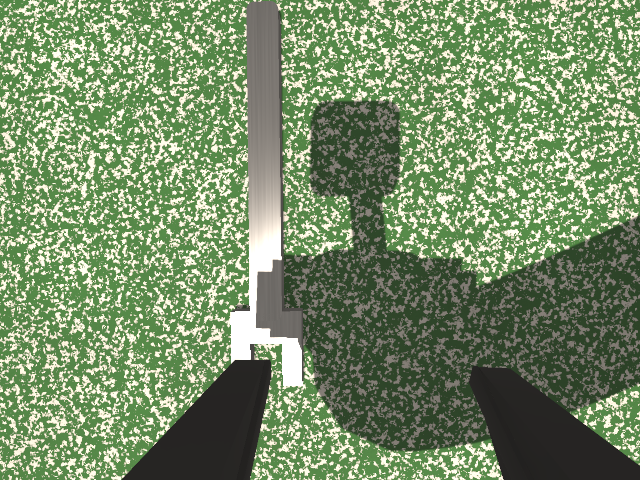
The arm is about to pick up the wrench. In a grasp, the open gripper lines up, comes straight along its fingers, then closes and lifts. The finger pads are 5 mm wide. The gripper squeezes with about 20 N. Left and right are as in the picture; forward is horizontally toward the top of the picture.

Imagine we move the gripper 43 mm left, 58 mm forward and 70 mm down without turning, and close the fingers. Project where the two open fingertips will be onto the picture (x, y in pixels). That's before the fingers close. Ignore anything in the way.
[199, 178] and [307, 180]

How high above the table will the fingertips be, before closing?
14 mm

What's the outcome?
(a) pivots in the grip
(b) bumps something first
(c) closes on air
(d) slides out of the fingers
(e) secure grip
c
